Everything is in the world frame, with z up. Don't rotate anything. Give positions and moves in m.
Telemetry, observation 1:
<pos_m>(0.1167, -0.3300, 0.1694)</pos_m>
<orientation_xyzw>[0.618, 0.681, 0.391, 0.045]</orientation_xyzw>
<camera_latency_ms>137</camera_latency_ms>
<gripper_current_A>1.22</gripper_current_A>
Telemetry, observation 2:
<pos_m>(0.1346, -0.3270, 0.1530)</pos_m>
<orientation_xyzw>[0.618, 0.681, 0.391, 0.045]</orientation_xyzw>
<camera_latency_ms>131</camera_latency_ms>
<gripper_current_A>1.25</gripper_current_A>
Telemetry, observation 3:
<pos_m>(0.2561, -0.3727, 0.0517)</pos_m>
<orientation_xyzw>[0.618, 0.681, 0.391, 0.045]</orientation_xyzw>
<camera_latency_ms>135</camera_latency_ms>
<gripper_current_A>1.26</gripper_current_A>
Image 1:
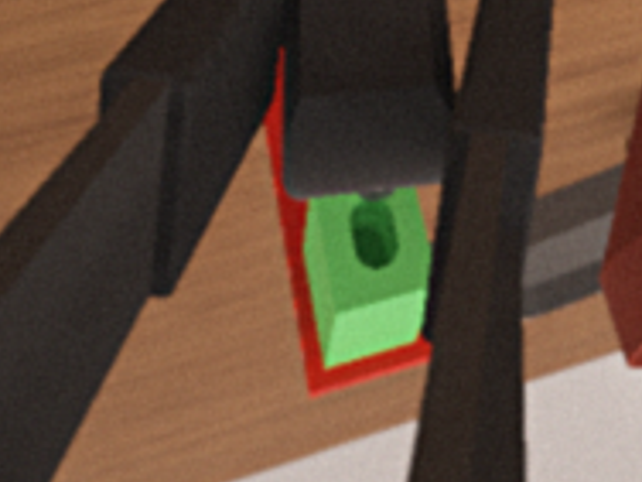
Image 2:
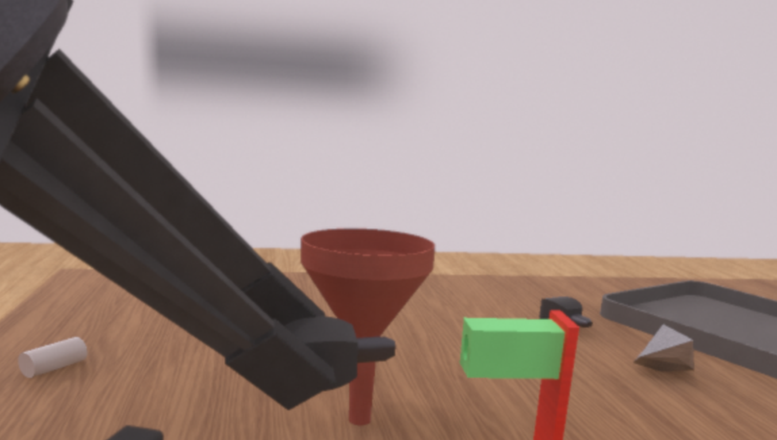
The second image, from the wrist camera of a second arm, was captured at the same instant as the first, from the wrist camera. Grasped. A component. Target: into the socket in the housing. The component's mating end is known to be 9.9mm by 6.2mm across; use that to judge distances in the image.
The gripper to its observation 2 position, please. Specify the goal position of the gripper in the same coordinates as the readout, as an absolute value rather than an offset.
(0.1346, -0.3270, 0.1530)

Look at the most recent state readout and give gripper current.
1.26 A
